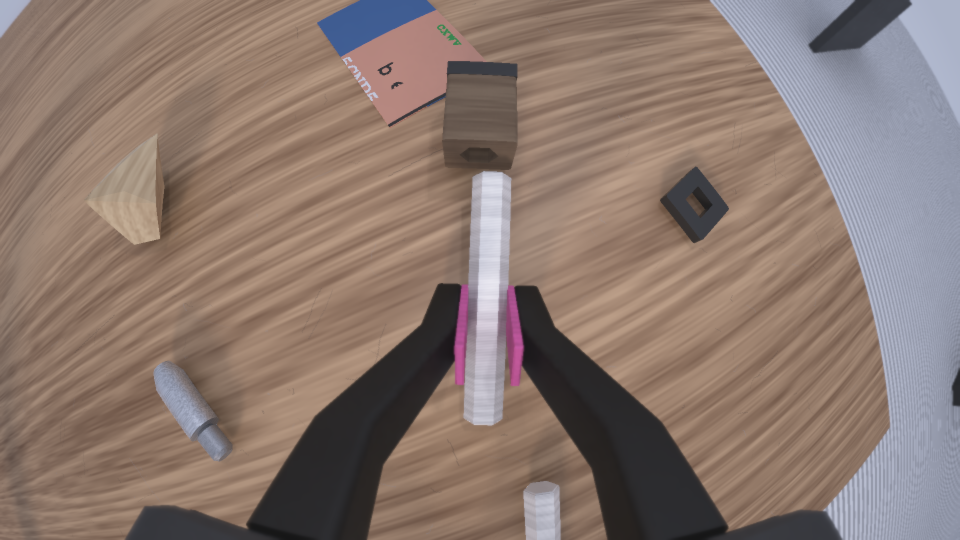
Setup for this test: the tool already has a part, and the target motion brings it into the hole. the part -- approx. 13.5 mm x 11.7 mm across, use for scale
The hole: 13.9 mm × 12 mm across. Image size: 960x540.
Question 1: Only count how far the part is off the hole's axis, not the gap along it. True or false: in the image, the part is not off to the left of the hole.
True

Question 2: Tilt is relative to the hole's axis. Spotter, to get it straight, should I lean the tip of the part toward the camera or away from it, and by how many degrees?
Away from the camera, 6°

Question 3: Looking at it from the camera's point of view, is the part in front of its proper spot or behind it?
behind

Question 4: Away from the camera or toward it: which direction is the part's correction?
Toward the camera.
